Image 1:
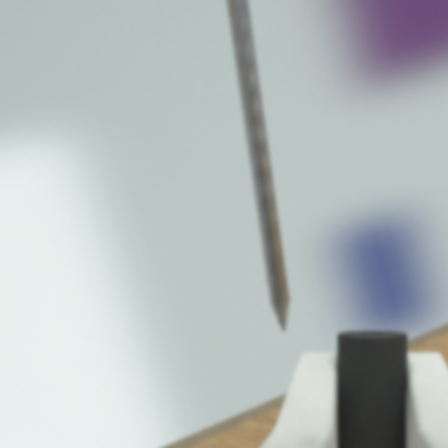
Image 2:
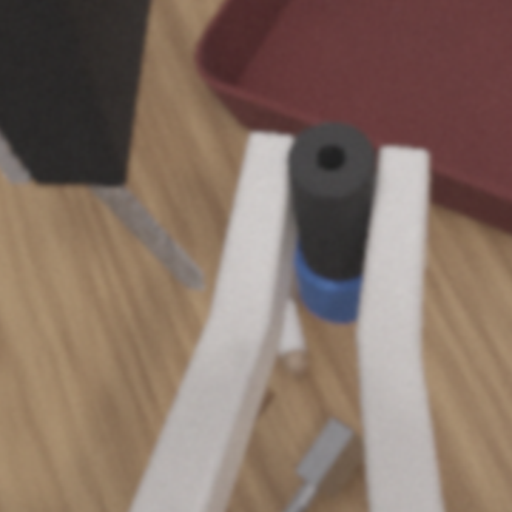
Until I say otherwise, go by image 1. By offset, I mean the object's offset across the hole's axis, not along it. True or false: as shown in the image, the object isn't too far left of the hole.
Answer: False
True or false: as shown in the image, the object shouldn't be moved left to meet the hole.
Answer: True
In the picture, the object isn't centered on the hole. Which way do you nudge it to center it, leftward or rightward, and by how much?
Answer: Rightward, 14 mm
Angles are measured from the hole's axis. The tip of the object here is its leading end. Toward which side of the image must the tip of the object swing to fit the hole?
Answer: Left
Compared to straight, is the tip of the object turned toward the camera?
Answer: No
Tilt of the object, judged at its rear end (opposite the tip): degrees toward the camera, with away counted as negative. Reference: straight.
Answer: 7.7°
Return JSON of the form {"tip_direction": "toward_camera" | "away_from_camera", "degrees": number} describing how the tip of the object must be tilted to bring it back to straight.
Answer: {"tip_direction": "toward_camera", "degrees": 7.7}
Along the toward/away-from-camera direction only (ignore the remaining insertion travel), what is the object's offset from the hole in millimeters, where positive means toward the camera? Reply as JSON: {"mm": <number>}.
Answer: {"mm": 23}
